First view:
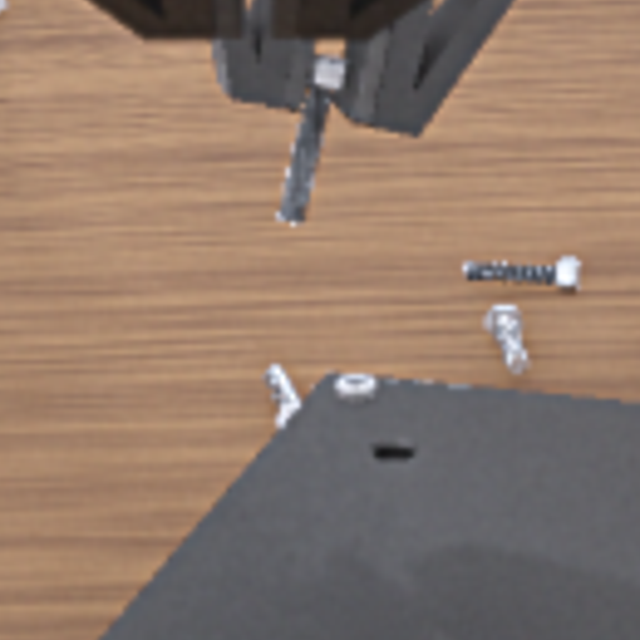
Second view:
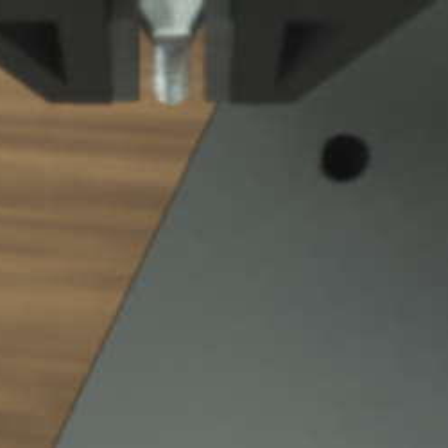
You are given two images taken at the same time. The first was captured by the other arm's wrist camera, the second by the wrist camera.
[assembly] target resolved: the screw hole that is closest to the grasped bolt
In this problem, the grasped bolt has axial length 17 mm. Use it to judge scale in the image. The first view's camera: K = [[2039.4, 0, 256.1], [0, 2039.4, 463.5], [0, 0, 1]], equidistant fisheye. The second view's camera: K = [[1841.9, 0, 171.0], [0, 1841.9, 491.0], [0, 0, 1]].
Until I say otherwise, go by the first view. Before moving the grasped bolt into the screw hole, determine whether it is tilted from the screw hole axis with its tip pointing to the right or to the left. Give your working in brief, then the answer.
Tip at (291, 221)
10 mm back along its center line: (312, 123)
If it were straight, that would be at (286, 124)
The difference has a component of 26.6 px to the right
At about 10.19 px/mm, that's 26.6 / 10.19 = 2.6 mm
Its upper end leans asin(2.6 / 10) = 15° that way, so its tip points to the left
So: left
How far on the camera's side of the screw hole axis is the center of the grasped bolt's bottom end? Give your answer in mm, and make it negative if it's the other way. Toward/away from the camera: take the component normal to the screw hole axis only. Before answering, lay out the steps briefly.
The first view: tip at (291, 221), screw hole at (393, 450)
The second view: tip at (170, 87), screw hole at (343, 155)
Let g be the gap along the axis, d the offset away from the first view's camera, and s the offset to the right in the first view
s ≈ -9.5 mm
In the first view it looks 23.0 mm out along the axis: 0.91 g + 0.42 d + 0.01 s = 23.0
In the second view it looks -6.7 mm across the axis (right is positive): 0.74 d + 0.67 s = -6.7
Solving: g = 25.6 mm, d = -0.5 mm
So: 0.5
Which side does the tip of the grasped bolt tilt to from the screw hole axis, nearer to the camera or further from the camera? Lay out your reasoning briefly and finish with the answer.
If it were straight, the grasped bolt would be seen about 72° from end-on
It's seen about 81° from end-on
Its upper end leans 81 - 72 = 9° further from the camera, so its tip points nearer to the camera
So: nearer
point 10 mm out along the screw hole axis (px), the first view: (391, 361)
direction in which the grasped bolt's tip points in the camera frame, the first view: [-0.21, 0.94, 0.28]
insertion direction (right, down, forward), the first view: [0.05, 0.90, 0.43]
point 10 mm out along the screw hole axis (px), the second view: (321, 132)
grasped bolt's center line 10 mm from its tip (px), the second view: (170, 39)
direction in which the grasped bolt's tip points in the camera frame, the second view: [0.00, 0.16, 0.99]
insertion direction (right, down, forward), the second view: [0.28, 0.04, 0.96]
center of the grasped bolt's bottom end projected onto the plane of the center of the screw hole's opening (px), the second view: (245, 154)
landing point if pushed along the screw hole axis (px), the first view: (302, 455)
